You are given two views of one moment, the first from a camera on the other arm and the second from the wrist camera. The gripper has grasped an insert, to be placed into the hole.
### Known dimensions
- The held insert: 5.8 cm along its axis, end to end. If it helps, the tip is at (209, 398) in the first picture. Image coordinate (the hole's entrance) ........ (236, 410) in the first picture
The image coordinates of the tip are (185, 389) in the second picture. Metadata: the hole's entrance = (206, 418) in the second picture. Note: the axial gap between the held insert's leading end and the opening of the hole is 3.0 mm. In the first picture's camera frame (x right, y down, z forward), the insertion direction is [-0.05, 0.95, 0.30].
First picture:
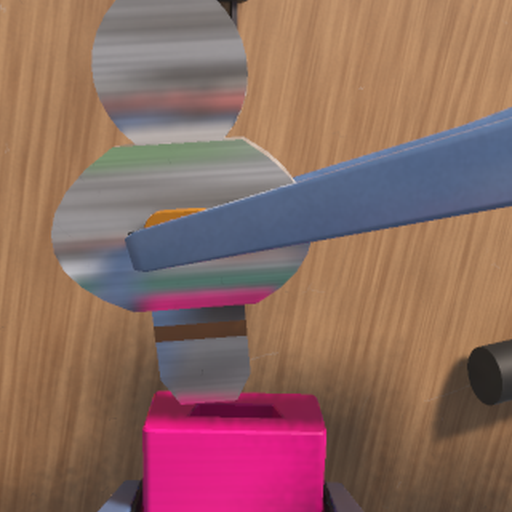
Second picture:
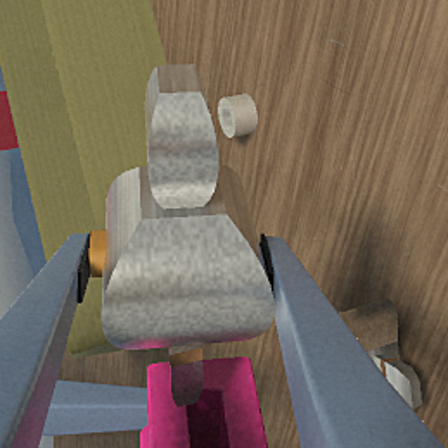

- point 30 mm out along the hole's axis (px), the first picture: (240, 225)
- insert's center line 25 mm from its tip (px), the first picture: (192, 240)
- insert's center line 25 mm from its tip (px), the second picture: (182, 266)
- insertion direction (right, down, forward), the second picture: [-0.06, 0.87, 0.49]
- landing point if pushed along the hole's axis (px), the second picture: (185, 401)
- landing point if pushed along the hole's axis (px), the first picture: (209, 416)
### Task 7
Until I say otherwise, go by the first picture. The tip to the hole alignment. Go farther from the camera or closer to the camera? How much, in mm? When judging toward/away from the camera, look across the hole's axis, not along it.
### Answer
3.2 mm farther
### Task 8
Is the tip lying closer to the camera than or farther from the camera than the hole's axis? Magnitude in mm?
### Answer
3.2 mm closer
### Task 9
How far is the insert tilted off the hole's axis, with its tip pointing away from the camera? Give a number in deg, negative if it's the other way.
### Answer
1
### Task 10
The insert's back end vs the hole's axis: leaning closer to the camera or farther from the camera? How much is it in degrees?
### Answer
1 degree closer
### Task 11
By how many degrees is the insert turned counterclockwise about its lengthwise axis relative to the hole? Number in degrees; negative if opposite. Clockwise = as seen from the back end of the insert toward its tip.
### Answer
-1
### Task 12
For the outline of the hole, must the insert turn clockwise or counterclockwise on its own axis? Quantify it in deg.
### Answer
1 degree counterclockwise
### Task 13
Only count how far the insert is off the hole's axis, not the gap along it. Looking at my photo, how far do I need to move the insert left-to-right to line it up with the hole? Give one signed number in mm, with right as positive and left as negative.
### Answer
+4.3 mm
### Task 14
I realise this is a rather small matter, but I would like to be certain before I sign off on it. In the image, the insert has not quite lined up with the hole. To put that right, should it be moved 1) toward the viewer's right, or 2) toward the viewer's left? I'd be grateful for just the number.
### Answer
1
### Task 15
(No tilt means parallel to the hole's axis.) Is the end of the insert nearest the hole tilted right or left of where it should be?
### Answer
right
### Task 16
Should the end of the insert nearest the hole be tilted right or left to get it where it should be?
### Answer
left
